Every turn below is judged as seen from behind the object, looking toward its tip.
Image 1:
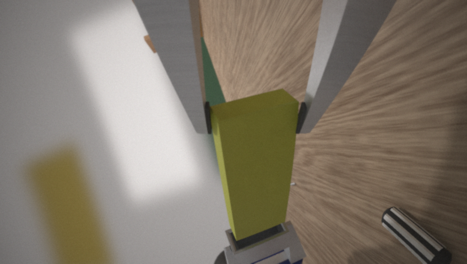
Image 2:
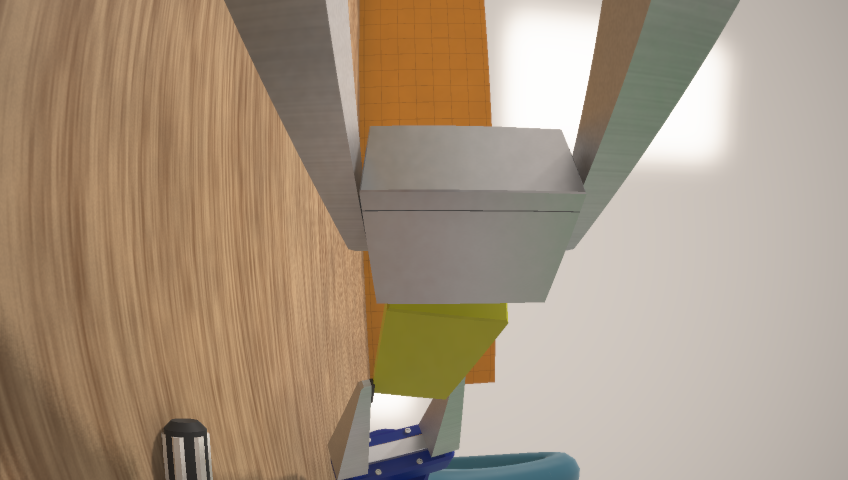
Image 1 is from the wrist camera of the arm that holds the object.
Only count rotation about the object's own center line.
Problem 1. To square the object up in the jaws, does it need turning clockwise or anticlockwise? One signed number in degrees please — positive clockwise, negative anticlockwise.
20
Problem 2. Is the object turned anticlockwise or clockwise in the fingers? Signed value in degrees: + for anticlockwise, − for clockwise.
20
